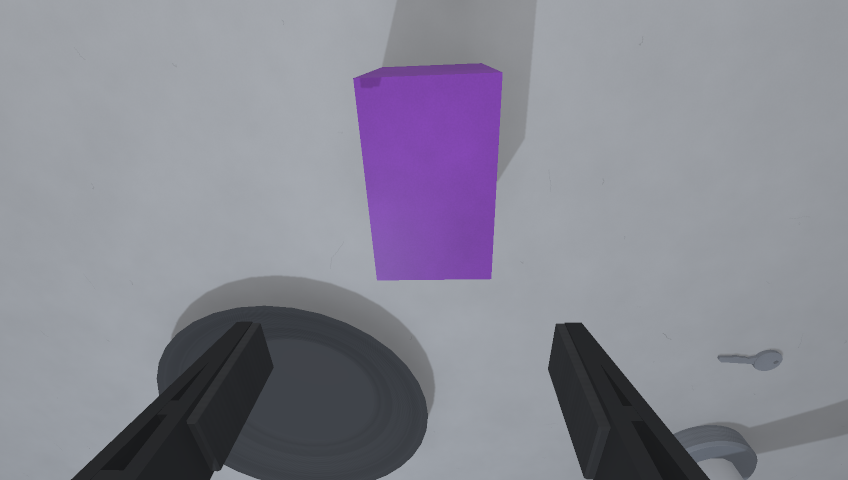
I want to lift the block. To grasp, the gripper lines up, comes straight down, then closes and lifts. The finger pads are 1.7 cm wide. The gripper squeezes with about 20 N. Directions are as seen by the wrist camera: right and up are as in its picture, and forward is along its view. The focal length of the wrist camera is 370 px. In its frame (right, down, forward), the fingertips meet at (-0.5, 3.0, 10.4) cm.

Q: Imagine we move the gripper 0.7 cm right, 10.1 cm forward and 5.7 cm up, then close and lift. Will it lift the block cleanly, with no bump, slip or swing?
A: Yes.

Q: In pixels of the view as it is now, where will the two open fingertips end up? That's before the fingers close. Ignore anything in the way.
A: (356, 192) and (501, 190)

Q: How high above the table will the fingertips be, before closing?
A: 5.9 cm

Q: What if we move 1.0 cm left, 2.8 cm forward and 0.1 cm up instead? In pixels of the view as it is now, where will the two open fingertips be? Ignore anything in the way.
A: (272, 319) and (495, 320)

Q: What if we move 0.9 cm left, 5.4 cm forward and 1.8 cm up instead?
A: (299, 267) and (485, 266)
